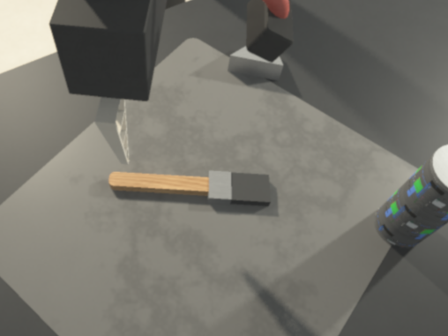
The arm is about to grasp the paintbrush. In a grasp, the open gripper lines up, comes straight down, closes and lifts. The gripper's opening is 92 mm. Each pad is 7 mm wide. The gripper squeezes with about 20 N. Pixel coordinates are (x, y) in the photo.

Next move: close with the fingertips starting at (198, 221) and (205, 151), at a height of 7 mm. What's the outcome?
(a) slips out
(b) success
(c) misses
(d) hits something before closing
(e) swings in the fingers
b
